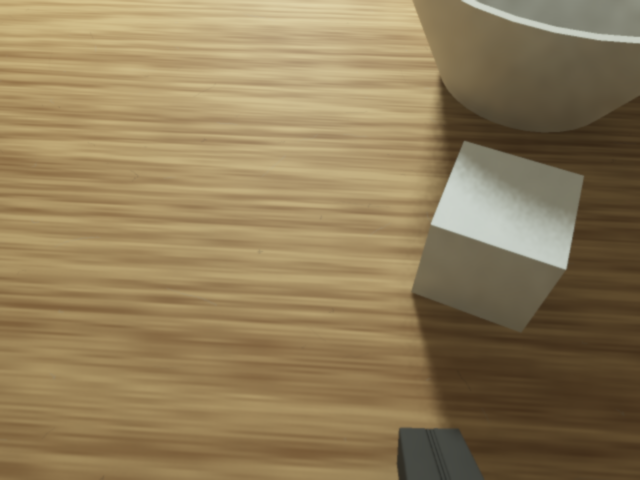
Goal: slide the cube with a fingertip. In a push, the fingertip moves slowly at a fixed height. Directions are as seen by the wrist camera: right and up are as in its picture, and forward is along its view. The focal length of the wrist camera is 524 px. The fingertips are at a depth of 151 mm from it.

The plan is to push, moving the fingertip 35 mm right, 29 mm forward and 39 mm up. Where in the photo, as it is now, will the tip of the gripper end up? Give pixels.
(513, 301)

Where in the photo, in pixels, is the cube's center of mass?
(492, 237)

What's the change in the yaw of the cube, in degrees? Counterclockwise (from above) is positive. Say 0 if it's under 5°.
19

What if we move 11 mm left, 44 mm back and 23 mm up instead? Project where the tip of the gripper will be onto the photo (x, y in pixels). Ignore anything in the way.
(418, 418)

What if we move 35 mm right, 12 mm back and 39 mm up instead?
(569, 317)

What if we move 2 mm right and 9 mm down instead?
(433, 478)

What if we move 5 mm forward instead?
(423, 439)

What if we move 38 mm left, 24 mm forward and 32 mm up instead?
(299, 323)

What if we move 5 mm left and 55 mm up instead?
(408, 255)
